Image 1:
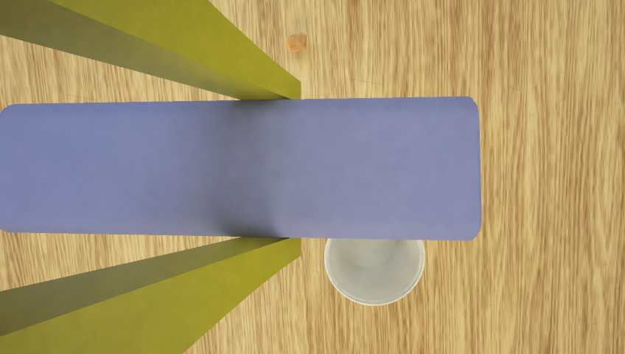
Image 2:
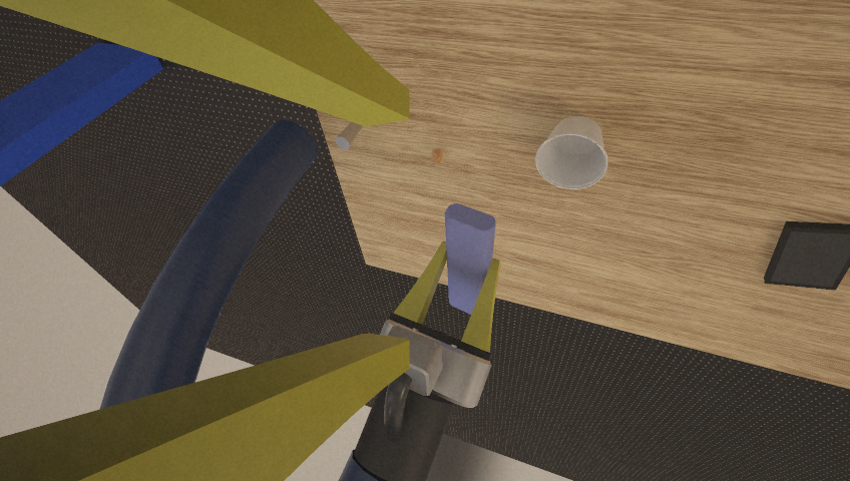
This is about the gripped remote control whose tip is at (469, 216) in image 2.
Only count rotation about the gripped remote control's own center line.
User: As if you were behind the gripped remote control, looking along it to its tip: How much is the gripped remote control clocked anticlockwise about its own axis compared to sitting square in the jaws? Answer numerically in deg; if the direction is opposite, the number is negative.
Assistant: 4
